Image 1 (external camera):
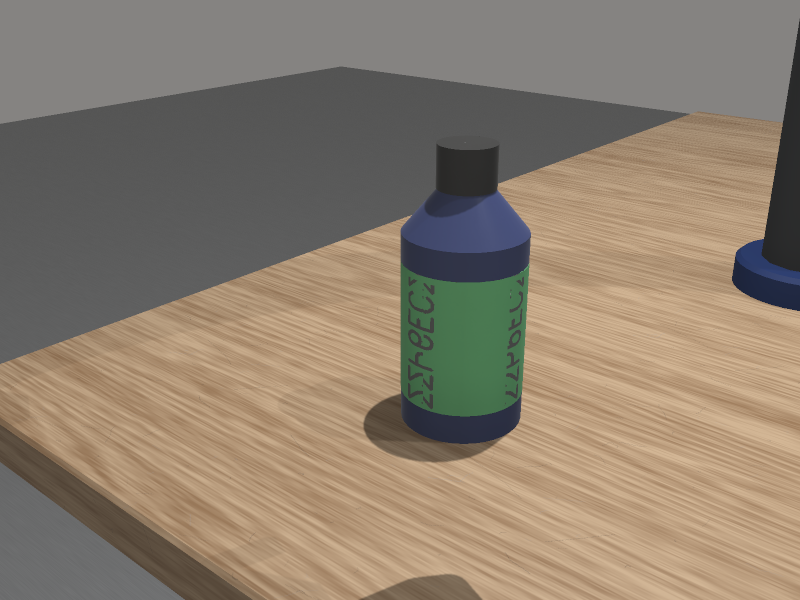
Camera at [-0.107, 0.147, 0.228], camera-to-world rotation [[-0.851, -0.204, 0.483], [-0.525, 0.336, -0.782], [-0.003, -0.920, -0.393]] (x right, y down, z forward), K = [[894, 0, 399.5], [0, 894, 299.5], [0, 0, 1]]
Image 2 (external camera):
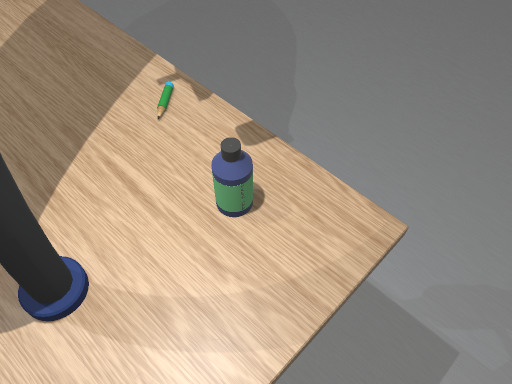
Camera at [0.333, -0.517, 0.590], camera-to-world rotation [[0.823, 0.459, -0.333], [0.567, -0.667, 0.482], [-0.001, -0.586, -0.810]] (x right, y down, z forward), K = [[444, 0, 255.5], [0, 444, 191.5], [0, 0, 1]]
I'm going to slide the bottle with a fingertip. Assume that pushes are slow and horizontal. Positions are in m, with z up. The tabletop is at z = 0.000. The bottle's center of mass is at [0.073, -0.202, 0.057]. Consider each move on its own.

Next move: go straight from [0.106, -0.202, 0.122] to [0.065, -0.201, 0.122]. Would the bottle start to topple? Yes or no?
Yes

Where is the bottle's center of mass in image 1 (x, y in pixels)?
[463, 308]

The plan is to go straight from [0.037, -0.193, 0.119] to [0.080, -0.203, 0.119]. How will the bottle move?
It starts to tip over.
